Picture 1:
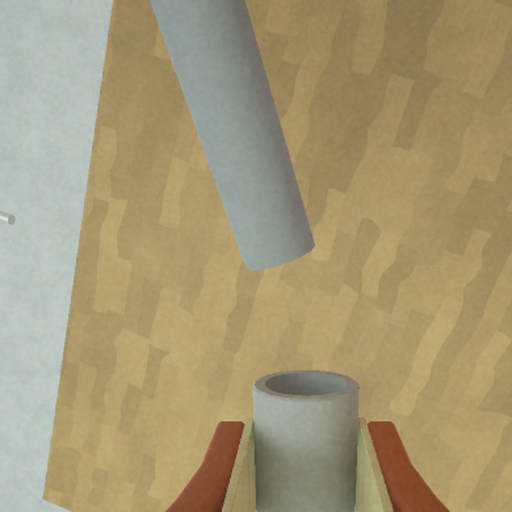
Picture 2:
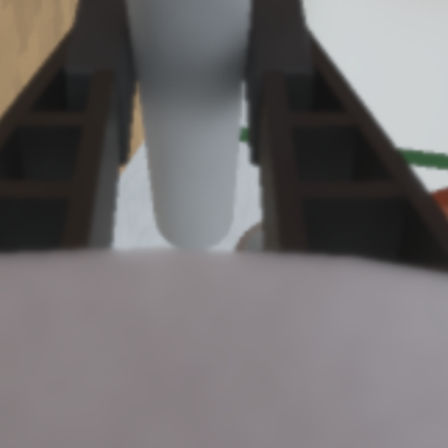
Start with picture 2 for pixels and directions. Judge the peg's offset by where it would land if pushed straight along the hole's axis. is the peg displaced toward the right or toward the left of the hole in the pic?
toward the left
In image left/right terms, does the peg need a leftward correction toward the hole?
No
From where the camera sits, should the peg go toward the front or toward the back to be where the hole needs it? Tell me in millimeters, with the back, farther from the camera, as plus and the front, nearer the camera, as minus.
+1.3 mm
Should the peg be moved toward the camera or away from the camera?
away from the camera
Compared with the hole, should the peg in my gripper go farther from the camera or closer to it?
It should go farther from the camera.
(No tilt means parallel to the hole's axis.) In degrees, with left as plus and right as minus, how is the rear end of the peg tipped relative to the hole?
-7°
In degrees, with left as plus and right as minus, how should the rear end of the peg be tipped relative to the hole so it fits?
+7°
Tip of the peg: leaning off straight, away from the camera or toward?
Away
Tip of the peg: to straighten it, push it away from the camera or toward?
Toward
